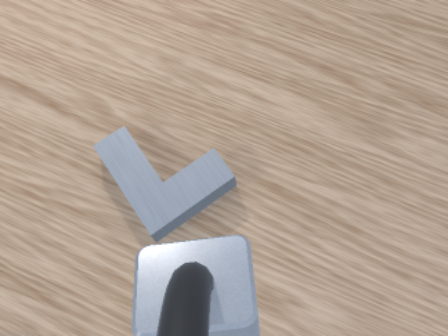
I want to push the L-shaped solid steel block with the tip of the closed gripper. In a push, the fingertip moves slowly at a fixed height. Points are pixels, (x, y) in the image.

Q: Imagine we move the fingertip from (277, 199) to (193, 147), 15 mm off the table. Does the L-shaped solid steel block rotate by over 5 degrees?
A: Yes
